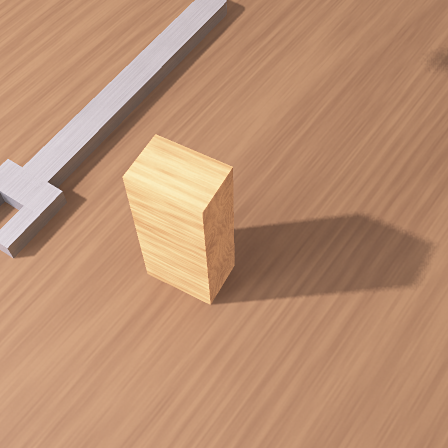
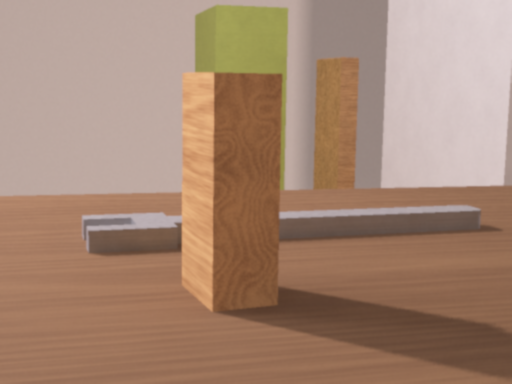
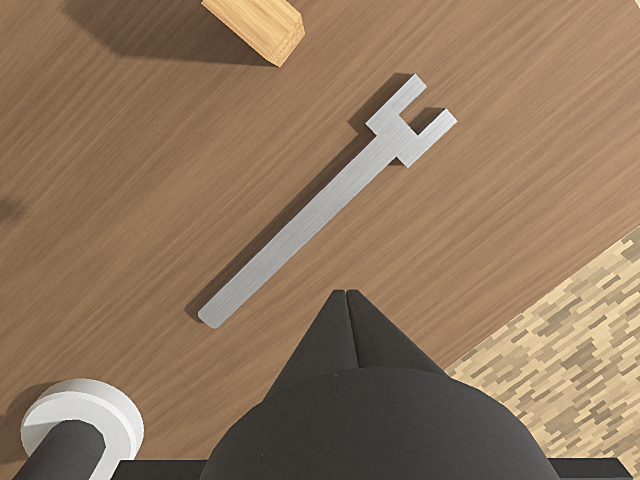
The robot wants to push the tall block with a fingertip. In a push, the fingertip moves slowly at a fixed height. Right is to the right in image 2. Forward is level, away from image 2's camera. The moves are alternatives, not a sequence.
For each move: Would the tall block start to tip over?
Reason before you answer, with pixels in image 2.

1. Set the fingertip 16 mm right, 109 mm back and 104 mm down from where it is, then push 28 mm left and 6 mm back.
Center of mass: (228, 186)
Path: (312, 128) to (240, 128)
The push is 65 mm up, and the edge of the base is 13 mm past the center of mass.
Tipping takes table friction over about 0.2, and most tables have more.
Answer: Yes

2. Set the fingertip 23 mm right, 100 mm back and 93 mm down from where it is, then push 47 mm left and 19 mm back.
Center of mass: (228, 186)
Path: (328, 99) to (207, 98)
The push is 76 mm up, and the edge of the base is 13 mm past the center of mass.
Tipping takes table friction over about 0.2, and most tables have more.
Answer: Yes
